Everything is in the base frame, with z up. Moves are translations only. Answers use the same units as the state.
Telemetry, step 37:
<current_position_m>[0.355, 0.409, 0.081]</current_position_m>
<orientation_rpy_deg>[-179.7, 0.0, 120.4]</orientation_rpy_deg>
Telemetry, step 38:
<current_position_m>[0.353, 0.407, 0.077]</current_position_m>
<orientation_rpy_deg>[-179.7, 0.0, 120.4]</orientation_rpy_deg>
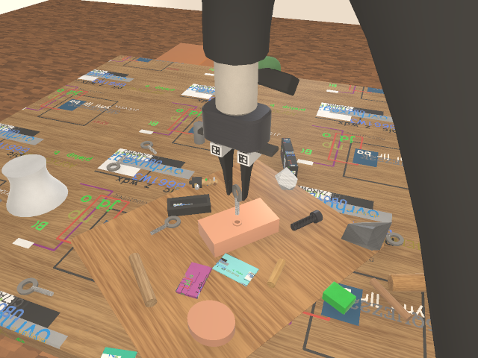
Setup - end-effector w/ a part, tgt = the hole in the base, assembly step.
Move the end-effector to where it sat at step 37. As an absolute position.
[0.355, 0.409, 0.081]
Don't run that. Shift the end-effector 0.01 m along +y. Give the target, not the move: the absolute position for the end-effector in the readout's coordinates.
[0.353, 0.417, 0.077]
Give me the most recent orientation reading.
[-179.7, 0.0, 120.4]
